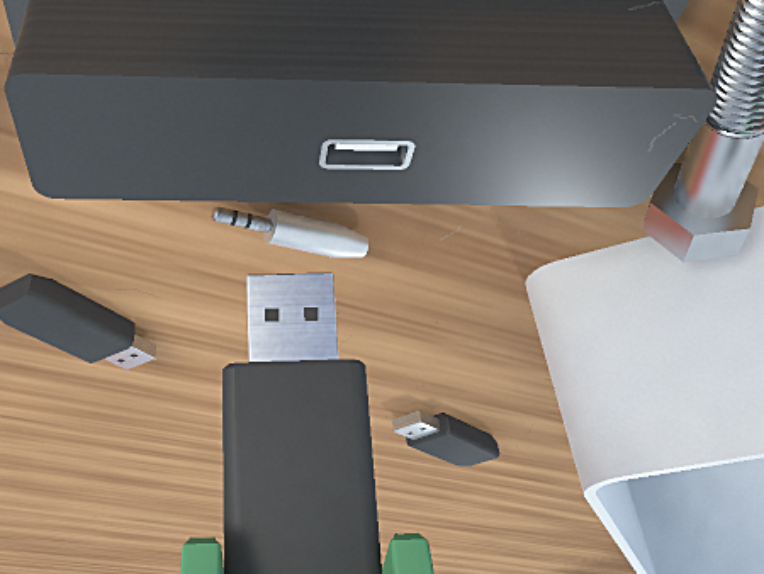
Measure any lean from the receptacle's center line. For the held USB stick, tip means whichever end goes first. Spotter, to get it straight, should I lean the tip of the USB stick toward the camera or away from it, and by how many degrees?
Away from the camera, 17.8°
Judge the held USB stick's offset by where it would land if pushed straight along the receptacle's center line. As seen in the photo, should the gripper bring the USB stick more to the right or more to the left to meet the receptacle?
It should bring it more to the right.
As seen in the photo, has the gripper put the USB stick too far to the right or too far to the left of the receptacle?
It has put it too far to the left.
